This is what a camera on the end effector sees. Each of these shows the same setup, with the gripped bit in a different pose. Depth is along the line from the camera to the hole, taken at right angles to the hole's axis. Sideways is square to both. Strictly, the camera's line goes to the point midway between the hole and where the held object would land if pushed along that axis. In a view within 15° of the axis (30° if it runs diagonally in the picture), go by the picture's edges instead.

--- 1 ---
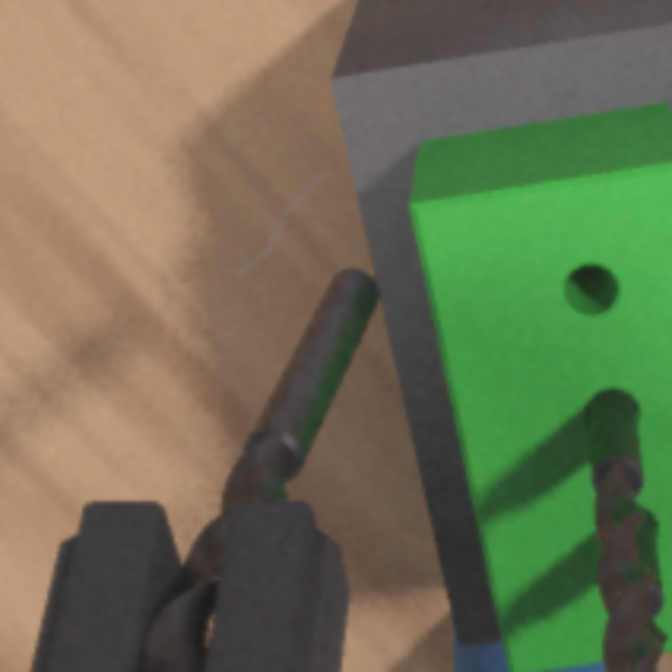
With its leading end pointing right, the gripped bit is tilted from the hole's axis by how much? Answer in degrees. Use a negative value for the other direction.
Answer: +6
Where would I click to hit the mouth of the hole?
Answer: (591, 291)
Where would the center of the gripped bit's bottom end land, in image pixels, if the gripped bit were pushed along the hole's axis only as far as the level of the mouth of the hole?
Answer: (355, 289)
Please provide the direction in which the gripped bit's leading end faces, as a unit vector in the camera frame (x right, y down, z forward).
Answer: [0.06, -0.52, 0.85]

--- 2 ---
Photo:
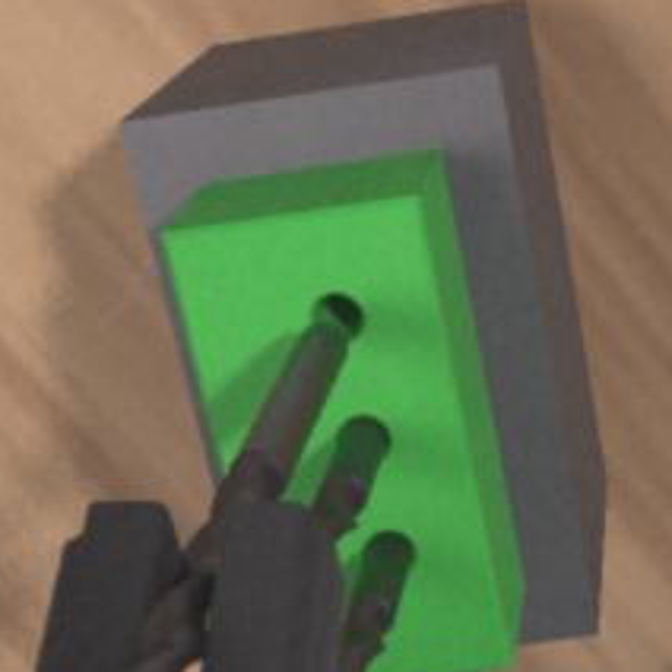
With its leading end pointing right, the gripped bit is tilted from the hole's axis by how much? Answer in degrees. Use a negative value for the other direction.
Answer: 0
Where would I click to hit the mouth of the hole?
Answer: (337, 319)
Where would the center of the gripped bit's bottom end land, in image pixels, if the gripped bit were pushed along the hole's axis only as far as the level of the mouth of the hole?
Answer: (337, 319)
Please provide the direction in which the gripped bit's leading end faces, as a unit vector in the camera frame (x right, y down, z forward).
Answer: [0.00, -0.43, 0.90]

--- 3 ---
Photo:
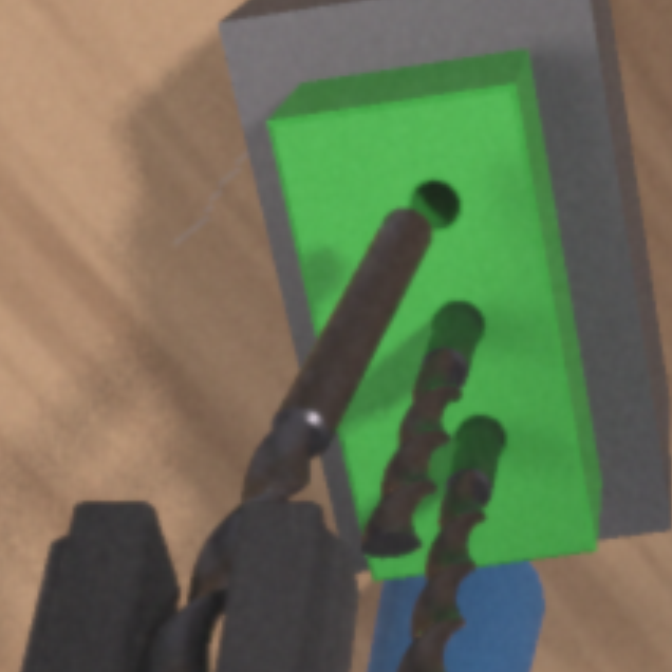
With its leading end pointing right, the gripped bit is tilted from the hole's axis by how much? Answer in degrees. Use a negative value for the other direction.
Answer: +8
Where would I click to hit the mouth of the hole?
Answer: (435, 206)
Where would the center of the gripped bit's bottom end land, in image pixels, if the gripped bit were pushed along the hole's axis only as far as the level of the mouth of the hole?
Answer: (433, 174)
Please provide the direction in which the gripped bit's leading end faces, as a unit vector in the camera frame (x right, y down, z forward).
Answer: [0.15, -0.62, 0.77]

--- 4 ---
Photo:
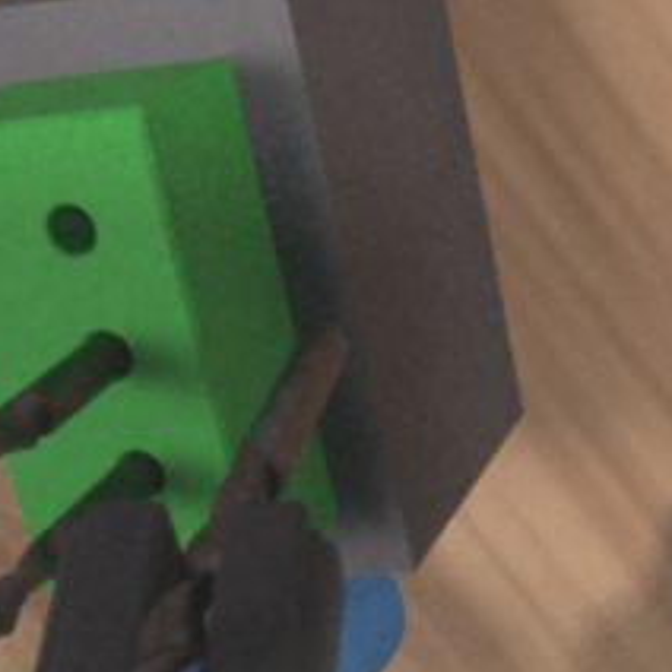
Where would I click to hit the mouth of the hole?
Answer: (70, 230)
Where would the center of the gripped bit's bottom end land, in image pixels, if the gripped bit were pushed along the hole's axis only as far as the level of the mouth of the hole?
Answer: (333, 336)
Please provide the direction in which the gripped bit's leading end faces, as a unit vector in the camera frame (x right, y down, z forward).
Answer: [0.00, -0.43, 0.90]

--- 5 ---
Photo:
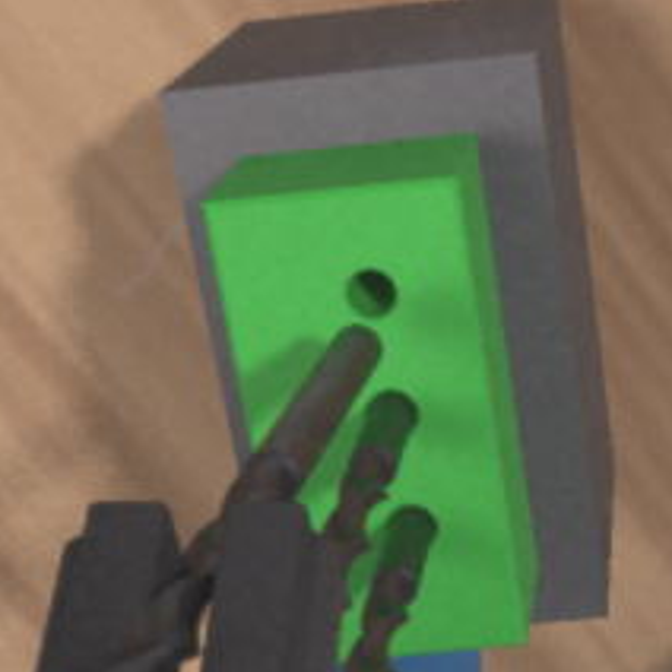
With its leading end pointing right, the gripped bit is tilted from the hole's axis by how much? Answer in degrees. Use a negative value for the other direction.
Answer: +3
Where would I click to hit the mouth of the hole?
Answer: (371, 295)
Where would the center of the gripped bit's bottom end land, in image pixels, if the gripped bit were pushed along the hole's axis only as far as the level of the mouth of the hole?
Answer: (376, 307)
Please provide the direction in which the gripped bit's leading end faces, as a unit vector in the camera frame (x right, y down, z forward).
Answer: [0.06, -0.43, 0.90]

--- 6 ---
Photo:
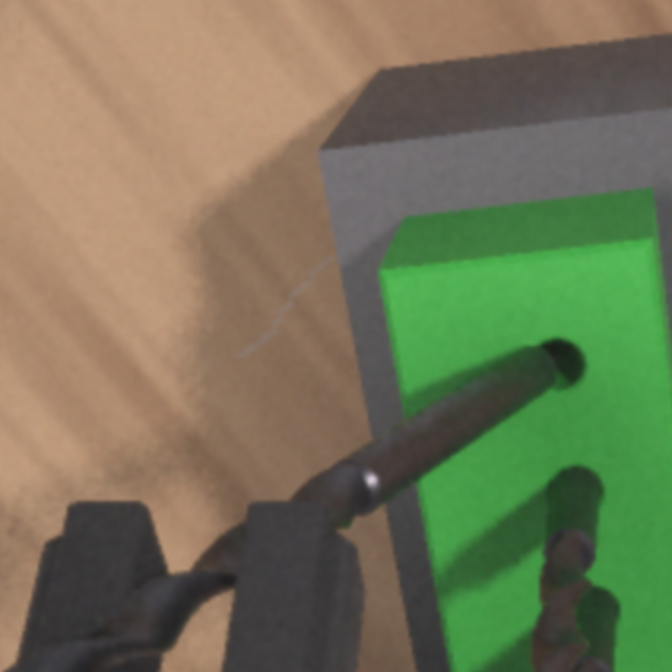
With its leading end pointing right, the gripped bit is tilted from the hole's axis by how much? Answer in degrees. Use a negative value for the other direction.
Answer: +21
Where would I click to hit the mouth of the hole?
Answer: (557, 366)
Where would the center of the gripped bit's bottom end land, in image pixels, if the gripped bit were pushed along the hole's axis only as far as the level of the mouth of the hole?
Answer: (536, 365)
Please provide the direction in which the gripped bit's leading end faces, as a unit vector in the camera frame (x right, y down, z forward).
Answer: [0.36, -0.38, 0.85]

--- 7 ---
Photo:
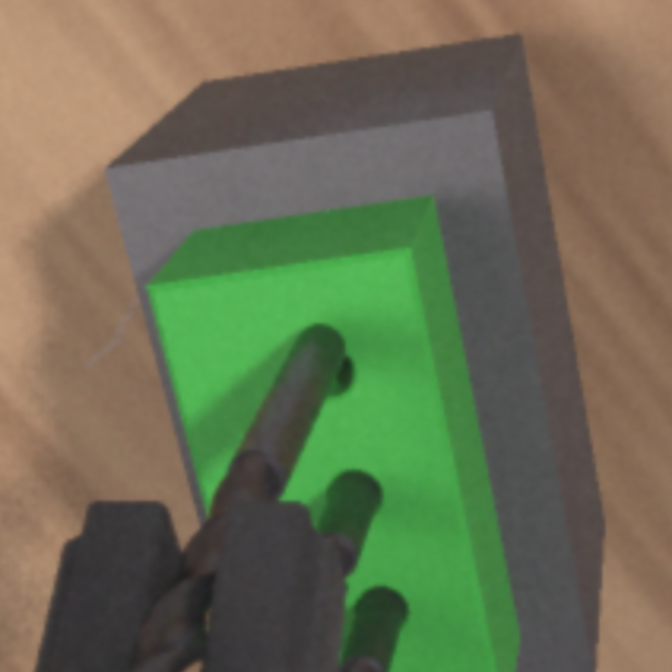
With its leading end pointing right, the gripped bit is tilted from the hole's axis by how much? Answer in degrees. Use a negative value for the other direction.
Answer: 0
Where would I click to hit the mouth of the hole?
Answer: (327, 373)
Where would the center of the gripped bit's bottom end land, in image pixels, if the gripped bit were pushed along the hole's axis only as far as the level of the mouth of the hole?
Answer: (324, 340)
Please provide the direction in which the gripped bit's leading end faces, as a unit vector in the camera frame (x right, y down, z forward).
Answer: [0.00, -0.43, 0.90]
